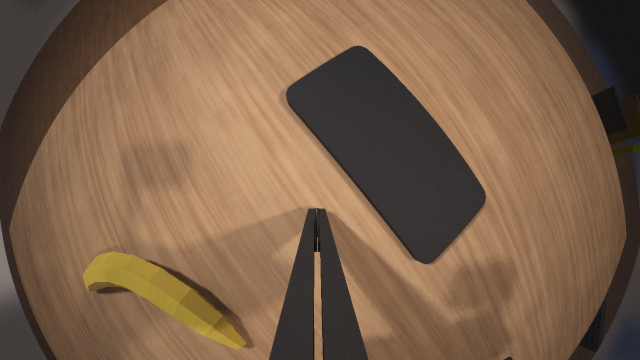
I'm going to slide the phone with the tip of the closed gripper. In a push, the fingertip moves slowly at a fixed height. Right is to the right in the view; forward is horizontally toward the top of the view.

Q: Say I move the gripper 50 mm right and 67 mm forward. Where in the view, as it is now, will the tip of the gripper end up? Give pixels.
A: (386, 117)

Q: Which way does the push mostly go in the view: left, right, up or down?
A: up

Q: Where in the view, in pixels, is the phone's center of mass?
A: (394, 146)

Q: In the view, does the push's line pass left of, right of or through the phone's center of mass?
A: Left of it

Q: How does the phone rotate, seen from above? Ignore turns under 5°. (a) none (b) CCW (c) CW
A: c

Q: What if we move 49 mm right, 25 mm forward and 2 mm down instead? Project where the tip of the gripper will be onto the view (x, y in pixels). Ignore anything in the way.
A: (387, 175)

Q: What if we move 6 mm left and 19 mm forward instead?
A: (307, 182)

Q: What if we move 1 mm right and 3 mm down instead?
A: (318, 212)

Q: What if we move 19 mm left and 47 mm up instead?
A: (275, 214)
